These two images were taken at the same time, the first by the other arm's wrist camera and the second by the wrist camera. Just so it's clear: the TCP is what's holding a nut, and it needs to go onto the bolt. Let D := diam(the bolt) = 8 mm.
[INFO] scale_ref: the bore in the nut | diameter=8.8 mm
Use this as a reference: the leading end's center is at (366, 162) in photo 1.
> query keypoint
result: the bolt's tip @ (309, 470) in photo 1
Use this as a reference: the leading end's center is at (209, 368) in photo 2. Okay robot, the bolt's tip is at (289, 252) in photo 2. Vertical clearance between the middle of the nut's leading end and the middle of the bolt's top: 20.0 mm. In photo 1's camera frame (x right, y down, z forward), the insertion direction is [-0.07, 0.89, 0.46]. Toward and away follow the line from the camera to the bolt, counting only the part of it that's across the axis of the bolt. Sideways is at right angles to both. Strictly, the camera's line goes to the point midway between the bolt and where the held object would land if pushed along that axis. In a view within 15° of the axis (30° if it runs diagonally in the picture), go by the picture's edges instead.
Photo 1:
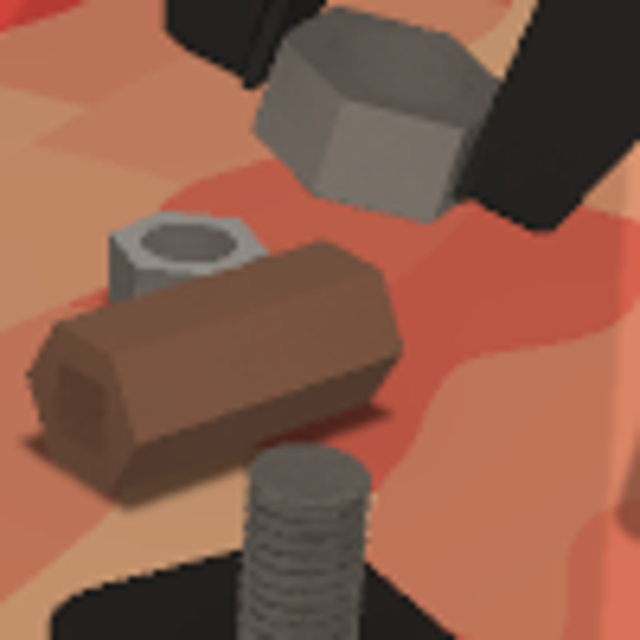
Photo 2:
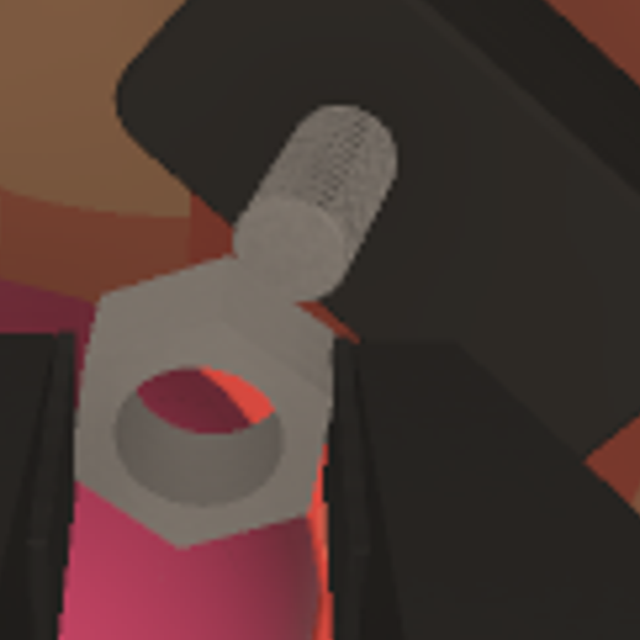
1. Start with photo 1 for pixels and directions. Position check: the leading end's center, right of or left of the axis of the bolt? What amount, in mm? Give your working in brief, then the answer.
Leading end at (366, 162), bolt at (309, 470)
Gap along the axis ≈ 20.0 mm
Pushed straight on, it lands at (344, 449)
Its miss has a component of 32.5 px right
Scale that way ≈ 15.72 px/mm
Offset = 32.5 / 15.72 = 2.1 mm
Answer: right, 2.1 mm
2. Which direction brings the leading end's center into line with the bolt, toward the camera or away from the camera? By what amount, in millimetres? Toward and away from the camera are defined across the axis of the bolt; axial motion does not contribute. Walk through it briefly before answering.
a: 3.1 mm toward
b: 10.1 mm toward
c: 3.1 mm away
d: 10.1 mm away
Photo 1: leading end at (366, 162), bolt at (309, 470)
Photo 2: leading end at (209, 368), bolt at (289, 252)
Let g be the gap along the axis, d the offset away from photo 1's camera, and s the offset to the right in photo 1
s ≈ 2.1 mm
In photo 1 it looks 19.1 mm out along the axis: 0.88 g + 0.48 d = 19.1
In photo 2 it looks 7.7 mm out along the axis: 0.54 g - 0.62 d - 0.56 s = 7.7
Solving: g = 20.0 mm, d = 3.1 mm
Answer: a
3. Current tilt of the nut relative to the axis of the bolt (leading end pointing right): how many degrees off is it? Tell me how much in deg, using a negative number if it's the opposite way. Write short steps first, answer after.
Leading end at (366, 162)
10 mm back along its center line: (415, 19)
If it were straight, that would be at (378, 8)
The difference has a component of 37.4 px right
At about 16.78 px/mm, that's 37.4 / 16.78 = 2.2 mm
Its tail end leans asin(2.2 / 10) = 13° that way, so its leading end points left
Answer: -13
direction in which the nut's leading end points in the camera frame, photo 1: [-0.29, 0.82, 0.50]
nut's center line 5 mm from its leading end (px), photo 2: (201, 419)
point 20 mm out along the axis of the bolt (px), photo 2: (191, 419)
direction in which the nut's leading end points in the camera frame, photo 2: [0.12, -0.39, 0.91]
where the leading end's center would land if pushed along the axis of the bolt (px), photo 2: (305, 204)
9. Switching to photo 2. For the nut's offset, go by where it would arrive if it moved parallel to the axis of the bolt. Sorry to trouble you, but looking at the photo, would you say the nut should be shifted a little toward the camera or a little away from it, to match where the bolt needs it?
away
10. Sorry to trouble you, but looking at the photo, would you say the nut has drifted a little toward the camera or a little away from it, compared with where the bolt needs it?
toward
